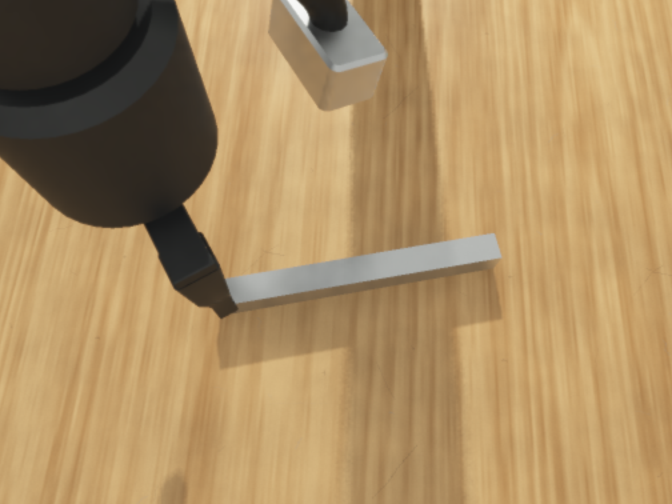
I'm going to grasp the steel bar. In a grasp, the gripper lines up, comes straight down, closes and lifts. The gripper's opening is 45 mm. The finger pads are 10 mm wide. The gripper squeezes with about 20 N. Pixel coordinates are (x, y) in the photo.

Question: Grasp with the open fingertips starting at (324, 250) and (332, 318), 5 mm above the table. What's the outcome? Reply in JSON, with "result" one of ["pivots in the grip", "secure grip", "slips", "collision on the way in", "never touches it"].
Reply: {"result": "secure grip"}
